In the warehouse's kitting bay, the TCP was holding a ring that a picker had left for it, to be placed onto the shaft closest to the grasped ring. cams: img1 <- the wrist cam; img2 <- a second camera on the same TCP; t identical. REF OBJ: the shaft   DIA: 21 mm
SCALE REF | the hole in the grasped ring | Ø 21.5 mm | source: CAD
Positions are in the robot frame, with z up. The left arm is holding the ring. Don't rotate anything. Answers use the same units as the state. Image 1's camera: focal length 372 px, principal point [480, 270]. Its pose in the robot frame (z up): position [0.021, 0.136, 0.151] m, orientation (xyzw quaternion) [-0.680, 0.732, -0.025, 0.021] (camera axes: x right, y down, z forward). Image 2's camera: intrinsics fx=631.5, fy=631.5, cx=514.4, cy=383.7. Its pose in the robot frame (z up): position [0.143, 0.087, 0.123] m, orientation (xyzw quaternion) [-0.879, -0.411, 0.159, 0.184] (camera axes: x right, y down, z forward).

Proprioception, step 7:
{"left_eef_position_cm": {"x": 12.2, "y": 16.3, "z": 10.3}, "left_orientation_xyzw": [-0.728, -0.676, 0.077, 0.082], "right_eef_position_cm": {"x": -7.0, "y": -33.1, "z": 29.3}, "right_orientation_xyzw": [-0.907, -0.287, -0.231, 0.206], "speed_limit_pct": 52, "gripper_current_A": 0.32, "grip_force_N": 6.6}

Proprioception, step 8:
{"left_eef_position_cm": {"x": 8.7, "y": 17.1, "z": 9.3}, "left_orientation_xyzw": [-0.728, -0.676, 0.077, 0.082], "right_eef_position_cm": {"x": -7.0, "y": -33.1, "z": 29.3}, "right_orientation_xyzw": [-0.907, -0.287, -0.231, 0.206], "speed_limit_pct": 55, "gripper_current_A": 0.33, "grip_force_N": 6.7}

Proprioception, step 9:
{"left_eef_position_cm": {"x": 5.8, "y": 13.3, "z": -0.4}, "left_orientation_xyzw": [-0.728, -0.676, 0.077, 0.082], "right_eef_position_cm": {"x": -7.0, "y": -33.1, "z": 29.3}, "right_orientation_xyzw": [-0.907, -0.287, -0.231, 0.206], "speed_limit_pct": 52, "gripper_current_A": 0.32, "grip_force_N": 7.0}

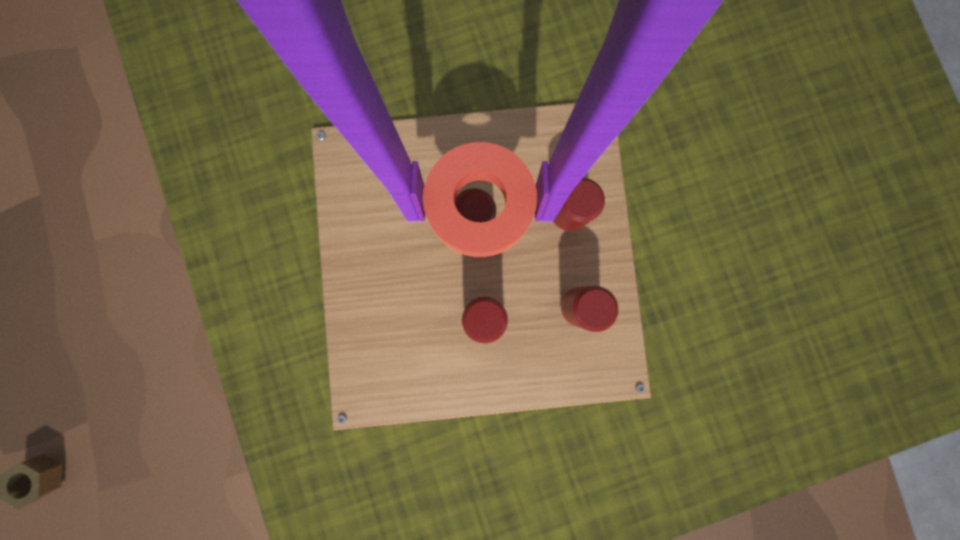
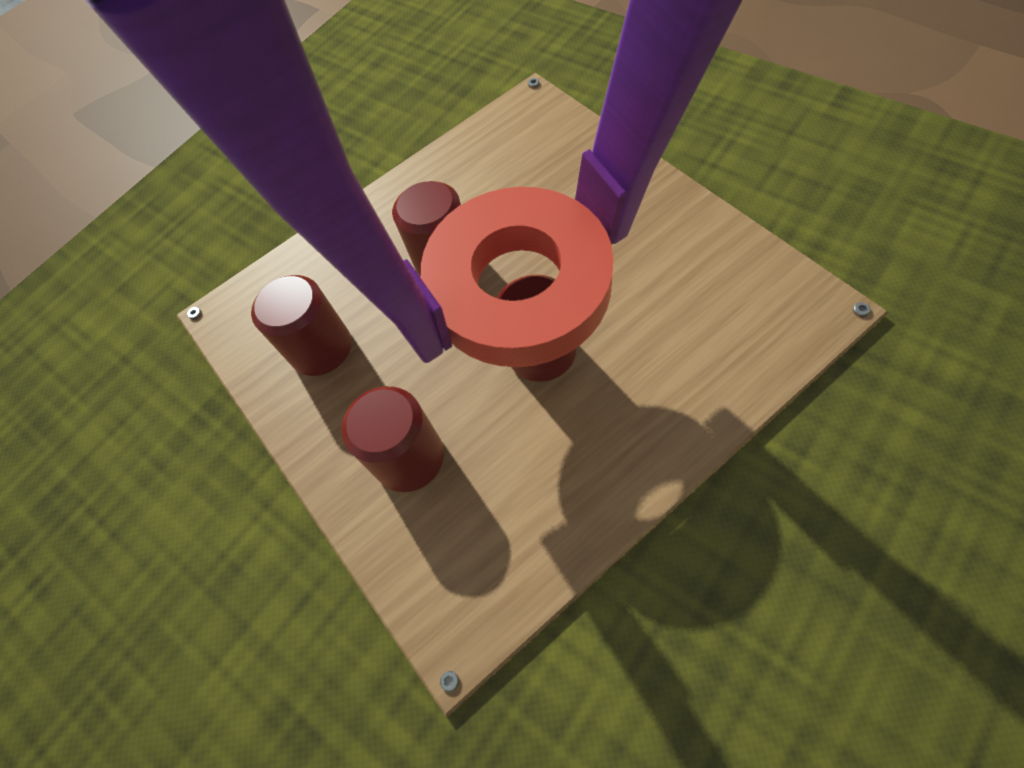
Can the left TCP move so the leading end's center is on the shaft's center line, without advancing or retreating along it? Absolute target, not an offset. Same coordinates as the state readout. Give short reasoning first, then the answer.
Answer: Now at {"x": 5.8, "y": 13.3, "z": -0.4}
Move by {"x": 0.0, "y": 0.3, "z": 0.0}
x: 5.8 + 0.0 = 5.8
y: 13.3 + 0.3 = 13.6
z: -0.4 + 0.0 = -0.4
=> {"x": 5.8, "y": 13.6, "z": -0.4}
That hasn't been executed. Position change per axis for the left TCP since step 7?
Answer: {"x": -6.4, "y": -3.0, "z": -10.7}
